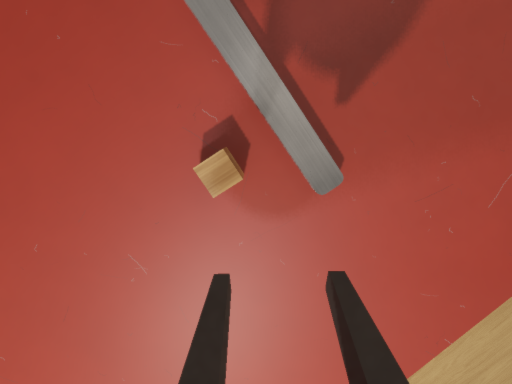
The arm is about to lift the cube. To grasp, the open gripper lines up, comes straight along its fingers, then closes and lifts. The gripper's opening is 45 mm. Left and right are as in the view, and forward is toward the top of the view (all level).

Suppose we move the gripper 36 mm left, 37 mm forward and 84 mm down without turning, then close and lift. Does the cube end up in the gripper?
Yes
